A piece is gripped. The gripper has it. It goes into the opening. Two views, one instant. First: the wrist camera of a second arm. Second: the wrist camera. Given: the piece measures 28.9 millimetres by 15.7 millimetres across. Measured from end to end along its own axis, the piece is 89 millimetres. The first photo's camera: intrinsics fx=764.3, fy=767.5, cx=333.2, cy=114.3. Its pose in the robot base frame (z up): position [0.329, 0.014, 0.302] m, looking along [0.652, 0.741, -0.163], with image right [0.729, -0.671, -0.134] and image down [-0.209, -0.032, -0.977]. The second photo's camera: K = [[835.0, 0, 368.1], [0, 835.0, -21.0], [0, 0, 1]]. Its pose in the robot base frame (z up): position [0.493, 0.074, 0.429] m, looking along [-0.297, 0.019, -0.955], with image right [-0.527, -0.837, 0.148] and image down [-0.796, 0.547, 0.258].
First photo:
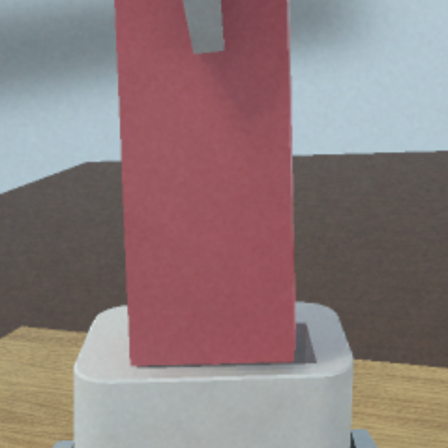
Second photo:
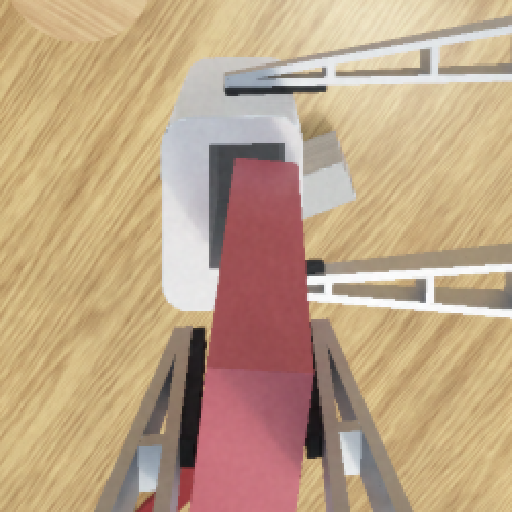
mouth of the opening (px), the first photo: (228, 343)
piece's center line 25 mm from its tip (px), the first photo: (213, 214)
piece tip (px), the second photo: (260, 214)
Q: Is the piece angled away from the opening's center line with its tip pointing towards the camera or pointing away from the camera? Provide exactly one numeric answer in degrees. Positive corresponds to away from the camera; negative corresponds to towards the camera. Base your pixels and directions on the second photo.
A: -2.7
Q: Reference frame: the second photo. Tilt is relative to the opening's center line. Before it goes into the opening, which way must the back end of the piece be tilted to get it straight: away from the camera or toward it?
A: The back end must be tilted 2.7° toward the camera.
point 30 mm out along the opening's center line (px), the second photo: (245, 255)
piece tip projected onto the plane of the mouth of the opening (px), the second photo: (260, 213)
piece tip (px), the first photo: (217, 346)
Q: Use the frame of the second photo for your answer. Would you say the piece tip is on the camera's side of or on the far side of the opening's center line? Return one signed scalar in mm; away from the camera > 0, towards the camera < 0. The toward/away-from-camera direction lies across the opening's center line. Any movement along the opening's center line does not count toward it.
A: 2.0
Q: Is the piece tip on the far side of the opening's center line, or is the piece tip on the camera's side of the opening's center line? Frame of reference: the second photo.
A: far side
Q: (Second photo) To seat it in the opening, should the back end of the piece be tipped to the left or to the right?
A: right
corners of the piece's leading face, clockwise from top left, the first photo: (148, 331), (295, 328), (294, 361), (130, 366)
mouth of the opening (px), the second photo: (246, 206)
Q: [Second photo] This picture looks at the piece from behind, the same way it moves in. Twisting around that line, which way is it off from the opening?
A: Clockwise.
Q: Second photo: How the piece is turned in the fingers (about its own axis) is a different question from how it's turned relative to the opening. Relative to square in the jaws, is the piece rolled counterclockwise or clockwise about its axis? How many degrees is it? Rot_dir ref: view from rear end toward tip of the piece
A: 6.2° clockwise
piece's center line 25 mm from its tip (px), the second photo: (258, 260)
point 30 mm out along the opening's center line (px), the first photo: (231, 189)
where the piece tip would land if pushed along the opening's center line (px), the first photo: (217, 351)
